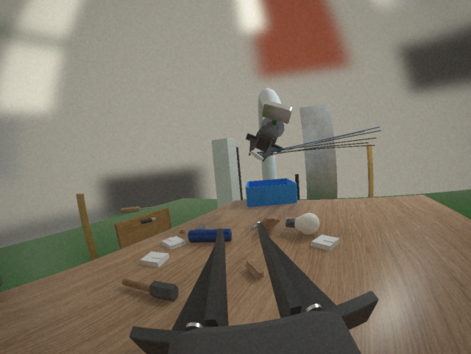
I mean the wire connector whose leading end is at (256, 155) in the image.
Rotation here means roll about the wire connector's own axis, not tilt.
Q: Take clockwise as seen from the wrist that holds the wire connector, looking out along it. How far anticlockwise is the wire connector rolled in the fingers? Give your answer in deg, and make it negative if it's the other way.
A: 13.0

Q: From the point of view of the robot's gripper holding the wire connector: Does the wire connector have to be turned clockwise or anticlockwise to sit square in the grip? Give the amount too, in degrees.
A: clockwise, 13.0°

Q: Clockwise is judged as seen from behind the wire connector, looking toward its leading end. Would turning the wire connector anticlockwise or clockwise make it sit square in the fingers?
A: clockwise
